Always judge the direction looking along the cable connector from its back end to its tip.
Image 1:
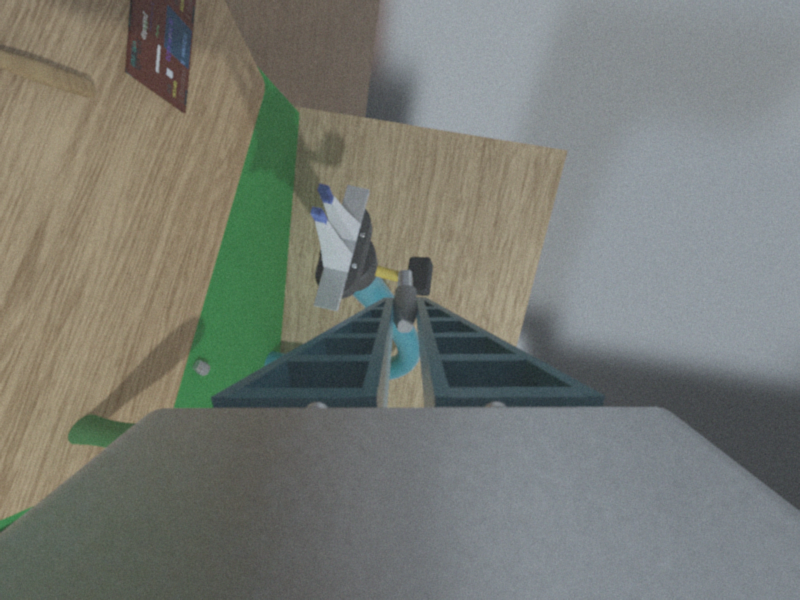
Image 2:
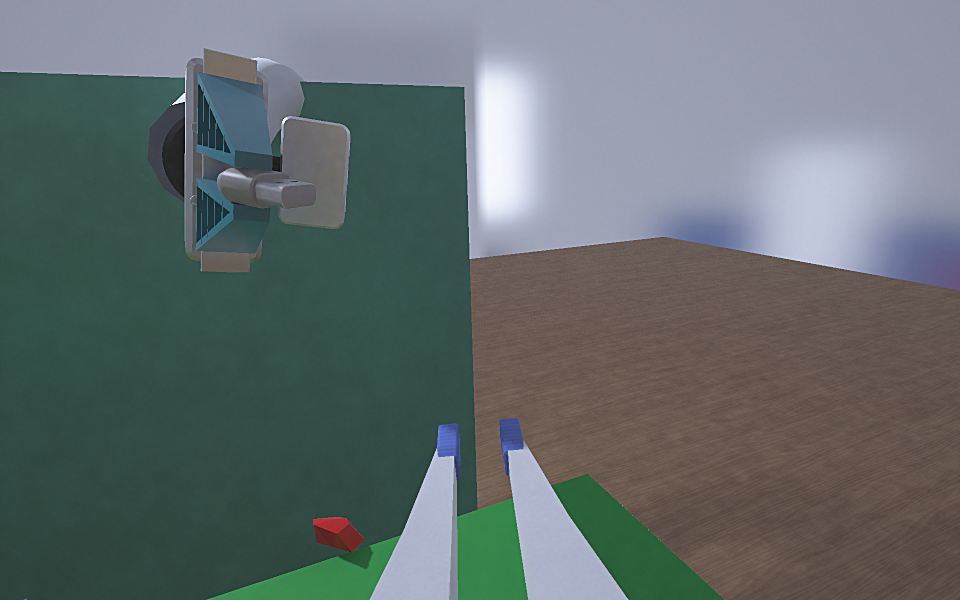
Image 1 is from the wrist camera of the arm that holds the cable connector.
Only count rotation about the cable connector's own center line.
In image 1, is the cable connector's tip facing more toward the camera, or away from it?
Away

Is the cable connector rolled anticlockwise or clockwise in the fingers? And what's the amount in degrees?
6.5° clockwise
